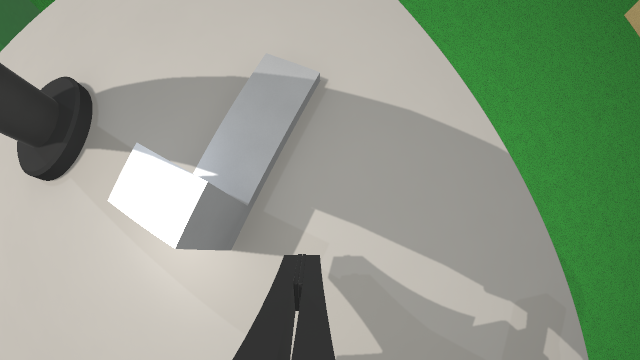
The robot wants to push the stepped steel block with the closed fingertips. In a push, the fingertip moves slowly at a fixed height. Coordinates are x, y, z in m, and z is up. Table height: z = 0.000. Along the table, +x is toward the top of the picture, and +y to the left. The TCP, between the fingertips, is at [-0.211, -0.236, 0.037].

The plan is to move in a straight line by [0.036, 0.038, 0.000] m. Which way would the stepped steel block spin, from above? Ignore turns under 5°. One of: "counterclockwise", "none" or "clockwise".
none

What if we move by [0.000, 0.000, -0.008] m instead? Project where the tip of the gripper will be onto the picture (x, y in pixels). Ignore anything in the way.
[304, 265]

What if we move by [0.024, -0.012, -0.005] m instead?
[328, 214]
